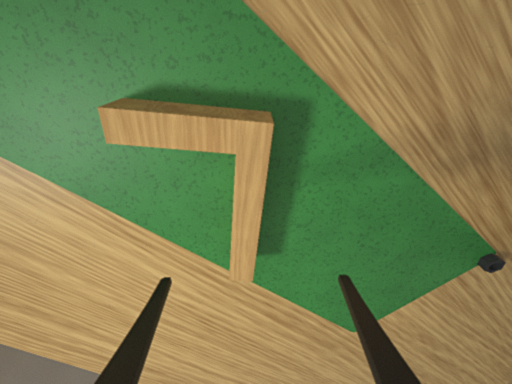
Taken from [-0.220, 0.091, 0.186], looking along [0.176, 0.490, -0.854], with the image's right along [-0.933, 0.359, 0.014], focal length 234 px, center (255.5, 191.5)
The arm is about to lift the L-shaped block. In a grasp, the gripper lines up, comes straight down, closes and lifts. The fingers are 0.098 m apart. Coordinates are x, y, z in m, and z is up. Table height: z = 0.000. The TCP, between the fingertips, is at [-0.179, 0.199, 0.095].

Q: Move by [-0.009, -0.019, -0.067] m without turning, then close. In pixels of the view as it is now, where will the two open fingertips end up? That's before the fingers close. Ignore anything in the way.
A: [193, 190] and [318, 188]

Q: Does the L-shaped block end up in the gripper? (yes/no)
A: yes

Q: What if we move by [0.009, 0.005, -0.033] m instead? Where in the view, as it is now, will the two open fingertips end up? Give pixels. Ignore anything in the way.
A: [177, 248] and [312, 247]

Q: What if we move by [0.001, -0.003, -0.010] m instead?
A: [171, 262] and [330, 260]

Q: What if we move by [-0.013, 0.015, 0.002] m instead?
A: [203, 292] and [365, 289]

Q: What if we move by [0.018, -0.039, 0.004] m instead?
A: [97, 247] and [291, 244]
